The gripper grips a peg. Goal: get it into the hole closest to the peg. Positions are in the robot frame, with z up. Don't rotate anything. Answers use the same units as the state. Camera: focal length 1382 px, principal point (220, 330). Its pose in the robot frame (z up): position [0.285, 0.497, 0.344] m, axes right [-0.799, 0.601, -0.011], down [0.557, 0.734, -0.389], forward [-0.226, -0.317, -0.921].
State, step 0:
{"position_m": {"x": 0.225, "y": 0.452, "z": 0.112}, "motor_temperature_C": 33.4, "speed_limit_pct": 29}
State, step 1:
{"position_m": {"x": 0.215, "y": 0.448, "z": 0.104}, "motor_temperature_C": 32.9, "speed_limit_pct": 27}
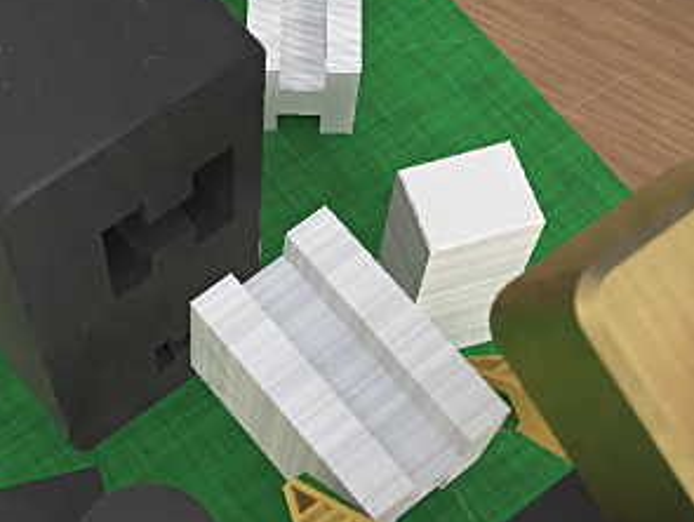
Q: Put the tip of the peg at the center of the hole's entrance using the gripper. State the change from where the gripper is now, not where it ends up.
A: {"x": 0.000, "y": -0.027, "z": -0.017}
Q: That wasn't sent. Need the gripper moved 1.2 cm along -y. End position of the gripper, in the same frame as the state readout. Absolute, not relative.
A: {"x": 0.215, "y": 0.436, "z": 0.104}
